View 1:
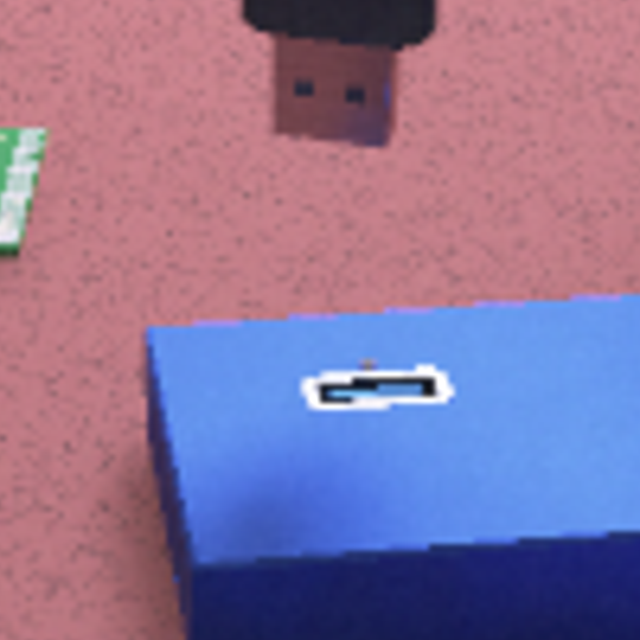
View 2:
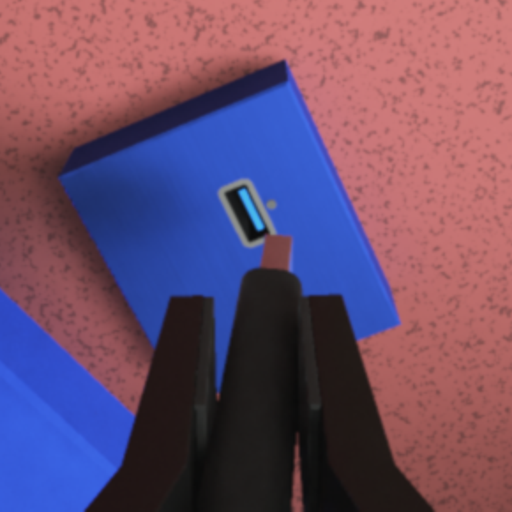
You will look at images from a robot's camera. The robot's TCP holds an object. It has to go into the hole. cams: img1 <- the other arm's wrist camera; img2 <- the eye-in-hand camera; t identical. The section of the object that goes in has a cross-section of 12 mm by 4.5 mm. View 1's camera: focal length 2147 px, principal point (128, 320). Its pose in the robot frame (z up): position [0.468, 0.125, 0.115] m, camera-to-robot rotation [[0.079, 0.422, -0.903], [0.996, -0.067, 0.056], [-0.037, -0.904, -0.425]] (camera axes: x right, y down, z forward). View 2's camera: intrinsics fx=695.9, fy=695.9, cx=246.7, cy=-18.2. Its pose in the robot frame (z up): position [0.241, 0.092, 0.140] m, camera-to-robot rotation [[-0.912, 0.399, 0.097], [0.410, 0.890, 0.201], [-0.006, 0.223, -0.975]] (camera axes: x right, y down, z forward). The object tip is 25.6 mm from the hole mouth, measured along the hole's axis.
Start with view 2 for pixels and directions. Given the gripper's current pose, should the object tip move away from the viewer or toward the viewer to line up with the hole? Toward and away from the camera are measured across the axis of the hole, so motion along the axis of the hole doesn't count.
Away
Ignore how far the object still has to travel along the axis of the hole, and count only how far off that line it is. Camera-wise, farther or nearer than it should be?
Nearer
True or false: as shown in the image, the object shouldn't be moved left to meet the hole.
False
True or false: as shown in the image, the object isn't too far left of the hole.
True
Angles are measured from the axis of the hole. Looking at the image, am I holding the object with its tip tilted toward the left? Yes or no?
No
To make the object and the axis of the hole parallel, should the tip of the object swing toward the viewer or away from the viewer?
Away
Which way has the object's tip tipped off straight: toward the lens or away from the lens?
Toward the lens, by 3°.
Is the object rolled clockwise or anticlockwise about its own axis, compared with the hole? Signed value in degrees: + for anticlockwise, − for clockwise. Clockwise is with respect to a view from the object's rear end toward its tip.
-24
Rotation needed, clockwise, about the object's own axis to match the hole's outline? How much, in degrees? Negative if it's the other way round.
-24
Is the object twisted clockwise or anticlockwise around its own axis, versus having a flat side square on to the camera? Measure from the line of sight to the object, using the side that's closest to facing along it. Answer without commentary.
Anticlockwise
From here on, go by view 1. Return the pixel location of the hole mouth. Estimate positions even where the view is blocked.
(377, 389)
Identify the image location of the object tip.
(333, 132)
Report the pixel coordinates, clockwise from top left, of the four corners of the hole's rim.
(312, 382), (432, 374), (442, 395), (320, 404)
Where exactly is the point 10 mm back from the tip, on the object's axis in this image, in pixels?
(337, 42)
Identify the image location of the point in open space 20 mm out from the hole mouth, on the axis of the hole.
(379, 208)
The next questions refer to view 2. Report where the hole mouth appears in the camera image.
(247, 213)
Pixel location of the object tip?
(278, 265)
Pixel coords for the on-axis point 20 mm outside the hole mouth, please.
(246, 276)
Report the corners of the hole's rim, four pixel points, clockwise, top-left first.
(223, 192), (245, 183), (271, 234), (248, 243)
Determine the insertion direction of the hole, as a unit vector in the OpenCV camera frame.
[0.01, -0.22, 0.97]
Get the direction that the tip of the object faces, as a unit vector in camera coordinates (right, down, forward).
[0.13, -0.28, 0.95]
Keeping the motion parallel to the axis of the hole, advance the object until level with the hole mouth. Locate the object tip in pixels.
(273, 186)
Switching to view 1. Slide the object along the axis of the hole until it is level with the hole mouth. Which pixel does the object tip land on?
(332, 359)
